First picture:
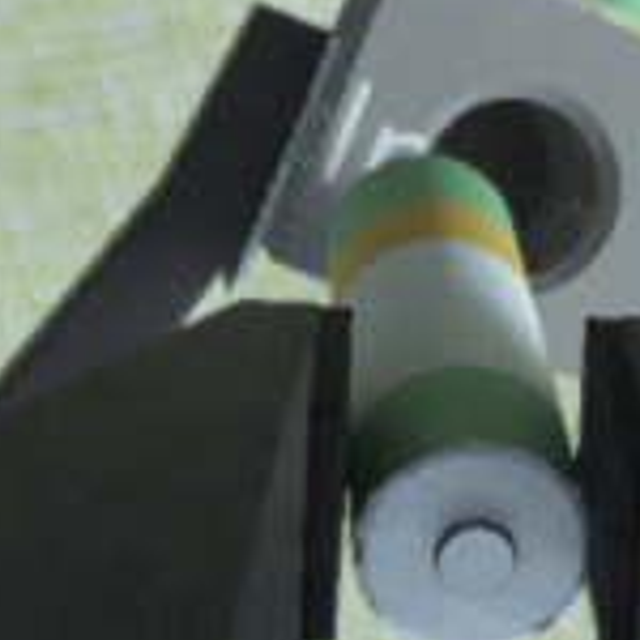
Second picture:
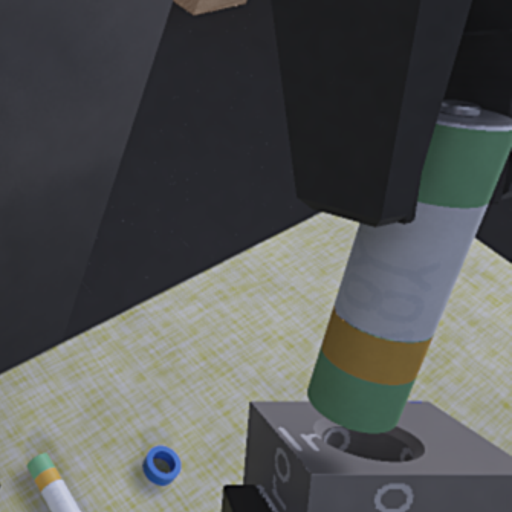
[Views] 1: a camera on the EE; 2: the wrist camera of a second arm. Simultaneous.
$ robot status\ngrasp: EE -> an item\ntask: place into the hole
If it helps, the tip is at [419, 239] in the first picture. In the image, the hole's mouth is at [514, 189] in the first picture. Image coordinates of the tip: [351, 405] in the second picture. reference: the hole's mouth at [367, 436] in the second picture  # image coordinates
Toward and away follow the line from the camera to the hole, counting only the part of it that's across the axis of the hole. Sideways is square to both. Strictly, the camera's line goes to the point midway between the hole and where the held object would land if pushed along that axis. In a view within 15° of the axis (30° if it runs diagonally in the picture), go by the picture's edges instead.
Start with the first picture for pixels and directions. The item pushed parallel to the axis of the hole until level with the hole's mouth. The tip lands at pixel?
[404, 227]
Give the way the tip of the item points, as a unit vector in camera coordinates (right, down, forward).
[-0.13, -0.38, 0.92]
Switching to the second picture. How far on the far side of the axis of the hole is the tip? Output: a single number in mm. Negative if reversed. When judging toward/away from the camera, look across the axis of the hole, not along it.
-9.0
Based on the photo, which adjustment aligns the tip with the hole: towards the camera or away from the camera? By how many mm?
Away, 9.0 mm
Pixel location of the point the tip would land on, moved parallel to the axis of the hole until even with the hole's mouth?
[345, 453]
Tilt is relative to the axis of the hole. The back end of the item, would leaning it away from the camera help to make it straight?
Yes
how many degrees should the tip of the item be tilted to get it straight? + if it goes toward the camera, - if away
+12°
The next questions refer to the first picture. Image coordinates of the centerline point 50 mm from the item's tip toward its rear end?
[474, 552]
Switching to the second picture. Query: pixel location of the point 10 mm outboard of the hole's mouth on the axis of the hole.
[373, 385]
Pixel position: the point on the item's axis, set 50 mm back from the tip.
[456, 113]
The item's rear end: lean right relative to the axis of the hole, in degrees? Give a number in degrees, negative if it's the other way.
+10
